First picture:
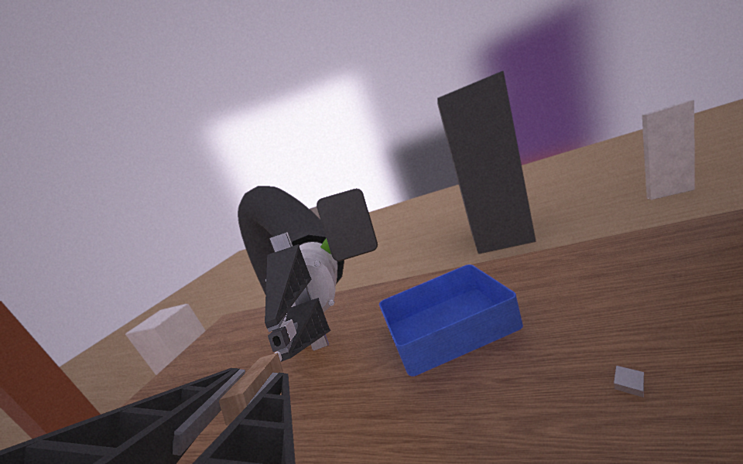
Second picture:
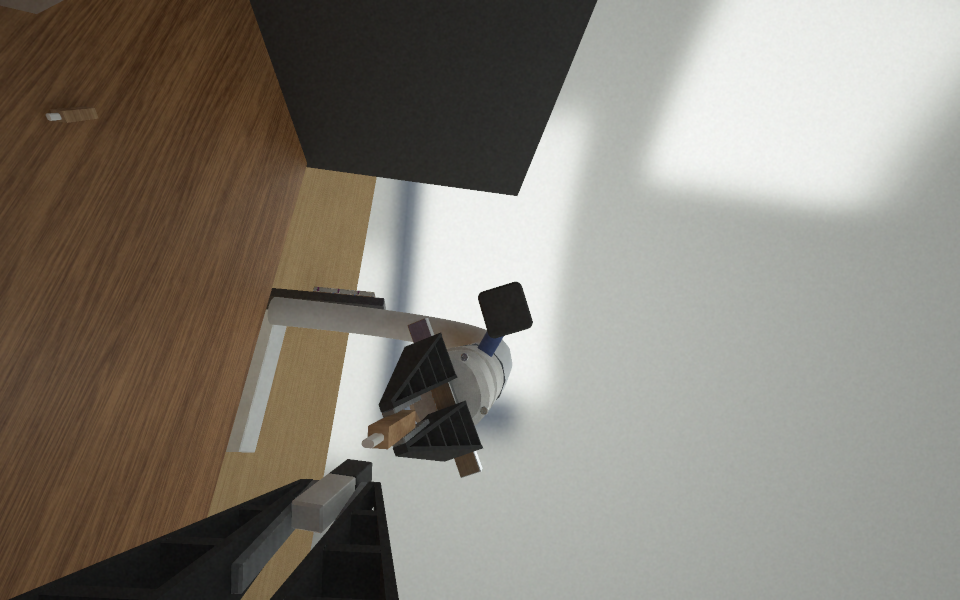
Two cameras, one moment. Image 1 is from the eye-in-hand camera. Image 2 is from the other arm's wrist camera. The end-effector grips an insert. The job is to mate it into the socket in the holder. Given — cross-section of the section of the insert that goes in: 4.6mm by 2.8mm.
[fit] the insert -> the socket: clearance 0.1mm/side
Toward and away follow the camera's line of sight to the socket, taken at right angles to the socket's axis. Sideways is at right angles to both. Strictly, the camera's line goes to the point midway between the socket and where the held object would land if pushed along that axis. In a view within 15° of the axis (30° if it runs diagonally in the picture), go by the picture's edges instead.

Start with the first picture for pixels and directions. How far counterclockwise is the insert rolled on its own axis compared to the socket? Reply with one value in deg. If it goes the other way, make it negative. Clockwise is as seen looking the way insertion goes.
-2
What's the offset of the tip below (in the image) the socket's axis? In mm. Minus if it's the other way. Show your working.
Tip at [278, 356], socket at [276, 341]
Gap along the axis ≈ 12.3 mm
Pushed straight in, it lands at [285, 347]
Its miss has a component of 5.7 px toward the bottom of the picture
Scale that way ≈ 2.16 px/mm
Offset = 5.7 / 2.16 = 2.6 mm
Final answer: 2.6
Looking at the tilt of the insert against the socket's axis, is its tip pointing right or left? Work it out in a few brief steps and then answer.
Tip at [278, 356]
30 mm back along its center line: [245, 395]
If it were straight, that would be at [251, 390]
The difference has a component of 6.3 px left
At about 3.17 px/mm, that's 6.3 / 3.17 = 2.0 mm
Its tail end leans asin(2.0 / 30) = 4° that way, so its tip points right
Final answer: right
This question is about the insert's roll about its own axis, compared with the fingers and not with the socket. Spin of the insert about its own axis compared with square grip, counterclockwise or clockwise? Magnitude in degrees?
22° counterclockwise
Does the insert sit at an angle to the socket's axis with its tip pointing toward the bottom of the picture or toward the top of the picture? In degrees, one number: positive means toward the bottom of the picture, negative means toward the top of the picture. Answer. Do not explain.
-3
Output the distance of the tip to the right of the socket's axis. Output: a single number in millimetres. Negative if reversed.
4.2
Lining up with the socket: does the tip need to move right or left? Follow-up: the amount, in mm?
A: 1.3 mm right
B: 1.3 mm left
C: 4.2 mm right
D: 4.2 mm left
D
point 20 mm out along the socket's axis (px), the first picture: [262, 356]
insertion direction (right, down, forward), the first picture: [-0.04, 0.07, 1.00]
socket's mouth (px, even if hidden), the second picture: [359, 471]
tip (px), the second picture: [367, 443]
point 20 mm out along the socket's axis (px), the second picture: [388, 445]
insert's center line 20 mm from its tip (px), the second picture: [391, 428]
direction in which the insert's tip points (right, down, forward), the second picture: [-0.16, -0.08, -0.98]
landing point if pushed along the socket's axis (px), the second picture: [347, 459]
